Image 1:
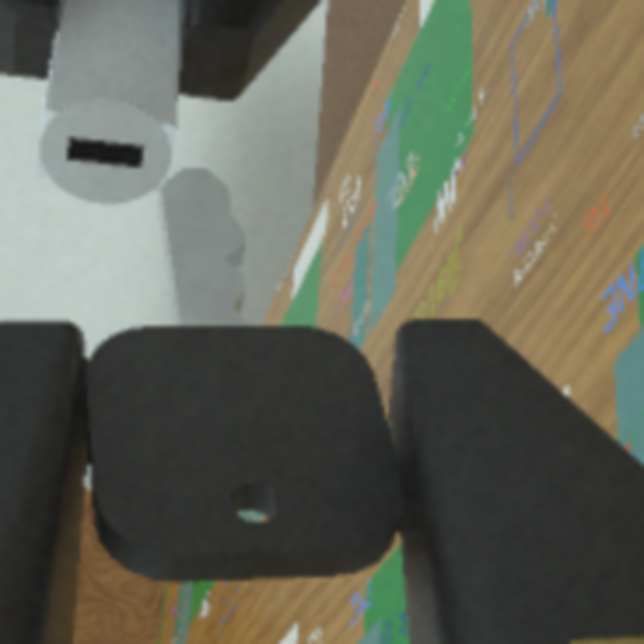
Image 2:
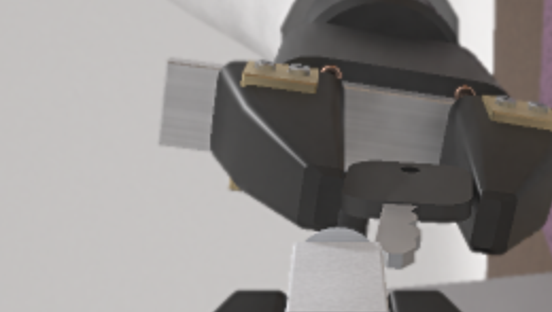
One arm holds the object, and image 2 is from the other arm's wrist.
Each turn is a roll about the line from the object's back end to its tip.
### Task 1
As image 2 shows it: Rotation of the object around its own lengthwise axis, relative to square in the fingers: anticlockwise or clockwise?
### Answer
anticlockwise

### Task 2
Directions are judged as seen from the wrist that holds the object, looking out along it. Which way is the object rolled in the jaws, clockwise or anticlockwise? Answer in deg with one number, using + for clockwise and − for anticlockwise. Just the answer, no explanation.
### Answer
7.2
